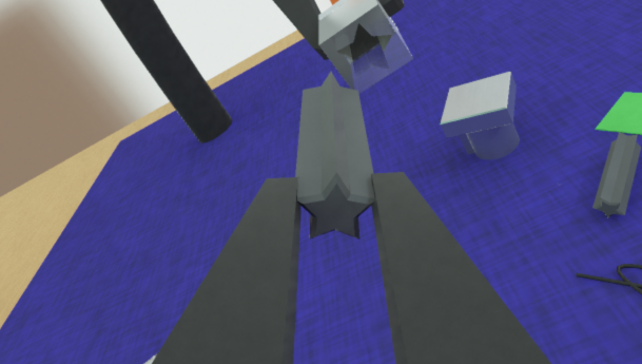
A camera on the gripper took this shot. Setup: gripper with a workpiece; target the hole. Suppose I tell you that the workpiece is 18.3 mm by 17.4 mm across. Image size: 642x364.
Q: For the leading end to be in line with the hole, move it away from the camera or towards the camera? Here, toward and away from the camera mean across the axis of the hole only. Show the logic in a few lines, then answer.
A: Leading end at (330, 97), hole at (366, 51)
Gap along the axis ≈ 9.0 mm
Pushed straight in, it lands at (329, 87)
Its miss has a component of 29.2 px away from the camera
Scale that way ≈ 2.75 px/mm
Offset = 29.2 / 2.75 = 10.6 mm
Final answer: towards
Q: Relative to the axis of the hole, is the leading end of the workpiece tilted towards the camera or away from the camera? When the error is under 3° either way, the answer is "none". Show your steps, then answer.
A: Leading end at (330, 97)
50 mm back along its center line: (333, 171)
If it were straight, that would be at (334, 173)
The difference has a component of 1.7 px towards the camera
At about 3.5 px/mm, that's 1.7 / 3.5 = 0.5 mm
Its back end leans asin(0.5 / 50) = 1° that way, so its leading end points away from the camera
Final answer: none
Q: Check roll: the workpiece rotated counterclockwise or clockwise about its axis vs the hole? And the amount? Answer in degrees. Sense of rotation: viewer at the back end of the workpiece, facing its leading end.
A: 18° clockwise
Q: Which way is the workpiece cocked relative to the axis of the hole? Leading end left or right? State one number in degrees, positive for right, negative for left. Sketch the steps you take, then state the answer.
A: Leading end at (330, 97)
50 mm back along its center line: (333, 171)
If it were straight, that would be at (334, 173)
The difference has a component of 0.3 px left
At about 4.03 px/mm, that's 0.3 / 4.03 = 0.1 mm
Its back end leans asin(0.1 / 50) = 0° that way
Final answer: 0
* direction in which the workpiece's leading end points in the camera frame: [0.00, -0.43, 0.90]
